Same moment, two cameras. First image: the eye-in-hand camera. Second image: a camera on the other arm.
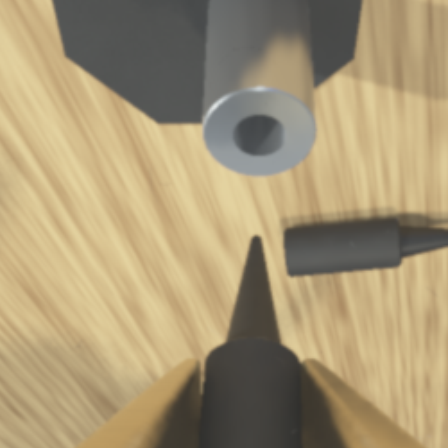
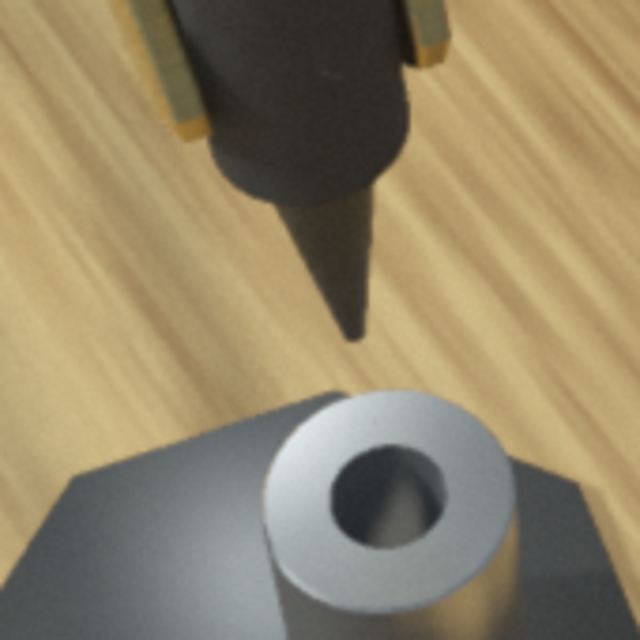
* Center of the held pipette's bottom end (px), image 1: [256, 238]
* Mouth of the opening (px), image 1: [259, 136]
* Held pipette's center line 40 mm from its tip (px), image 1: [251, 415]
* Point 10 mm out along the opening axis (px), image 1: [259, 169]
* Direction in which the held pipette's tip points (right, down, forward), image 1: [0.03, -0.83, 0.56]
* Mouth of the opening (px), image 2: [388, 496]
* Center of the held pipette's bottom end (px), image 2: [354, 332]
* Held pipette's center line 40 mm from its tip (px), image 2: [293, 50]
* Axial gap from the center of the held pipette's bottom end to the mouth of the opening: 30 mm
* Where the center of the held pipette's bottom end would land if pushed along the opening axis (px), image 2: [379, 495]
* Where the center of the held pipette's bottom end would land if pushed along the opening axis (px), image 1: [255, 134]

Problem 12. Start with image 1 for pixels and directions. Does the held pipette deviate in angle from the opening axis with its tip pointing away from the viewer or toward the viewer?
Away

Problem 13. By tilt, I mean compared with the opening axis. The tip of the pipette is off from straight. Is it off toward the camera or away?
away

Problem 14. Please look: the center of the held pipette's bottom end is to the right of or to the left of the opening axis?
Left

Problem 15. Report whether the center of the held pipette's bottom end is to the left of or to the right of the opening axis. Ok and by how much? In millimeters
Left, 1 mm

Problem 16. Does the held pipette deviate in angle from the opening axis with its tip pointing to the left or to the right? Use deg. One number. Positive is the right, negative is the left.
1

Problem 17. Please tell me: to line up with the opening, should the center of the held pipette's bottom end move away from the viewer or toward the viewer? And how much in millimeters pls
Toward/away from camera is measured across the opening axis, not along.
0 mm

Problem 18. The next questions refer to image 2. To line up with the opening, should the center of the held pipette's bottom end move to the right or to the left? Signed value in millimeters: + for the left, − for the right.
-1
